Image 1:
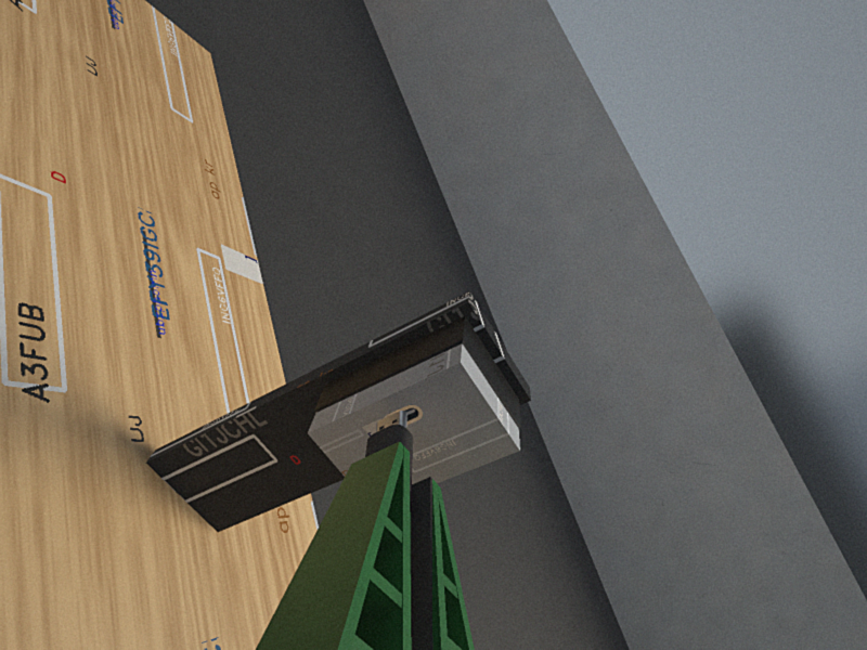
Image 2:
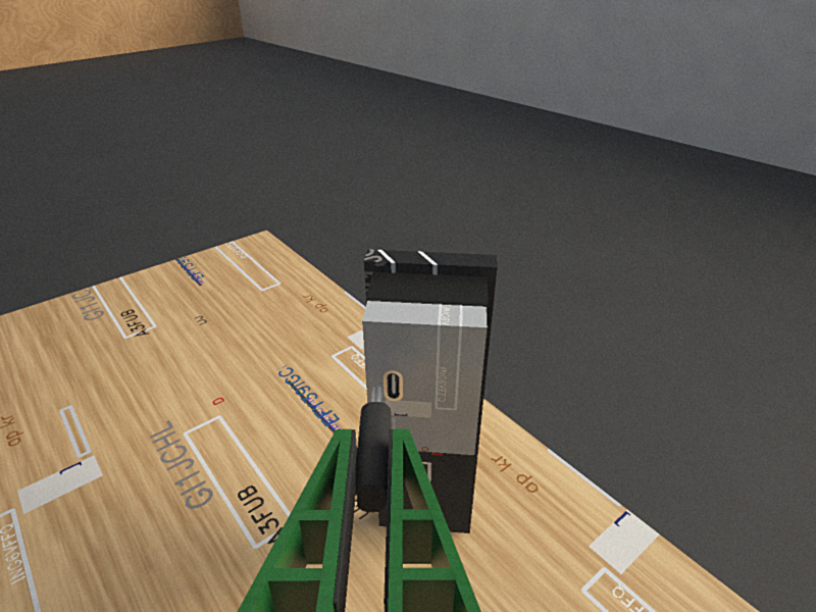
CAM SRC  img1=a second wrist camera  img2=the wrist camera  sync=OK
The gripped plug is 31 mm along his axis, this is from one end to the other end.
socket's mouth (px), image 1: (402, 417)
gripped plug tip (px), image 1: (391, 418)
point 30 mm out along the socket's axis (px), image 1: (383, 507)
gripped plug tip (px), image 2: (377, 397)
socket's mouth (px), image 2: (393, 386)
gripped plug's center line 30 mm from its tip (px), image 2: (371, 493)
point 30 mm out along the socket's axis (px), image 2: (377, 480)
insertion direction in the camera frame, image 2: [0.09, -0.57, 0.82]
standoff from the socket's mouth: 4.5 mm
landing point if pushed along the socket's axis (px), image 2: (379, 385)
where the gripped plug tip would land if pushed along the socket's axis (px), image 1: (394, 407)
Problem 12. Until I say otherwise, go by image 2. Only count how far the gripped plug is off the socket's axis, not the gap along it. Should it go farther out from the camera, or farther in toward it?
Farther in toward the camera, 0.7 mm.
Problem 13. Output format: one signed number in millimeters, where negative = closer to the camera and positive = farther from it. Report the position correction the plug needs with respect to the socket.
-0.7
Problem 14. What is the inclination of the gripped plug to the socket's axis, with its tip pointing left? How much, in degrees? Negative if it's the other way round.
5
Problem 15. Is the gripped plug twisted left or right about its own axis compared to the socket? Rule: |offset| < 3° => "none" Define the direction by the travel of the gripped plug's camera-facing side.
none
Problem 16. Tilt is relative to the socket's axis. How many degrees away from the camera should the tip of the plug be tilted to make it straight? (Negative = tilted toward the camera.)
-3°
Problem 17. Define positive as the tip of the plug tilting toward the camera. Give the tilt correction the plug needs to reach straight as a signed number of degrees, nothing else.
3
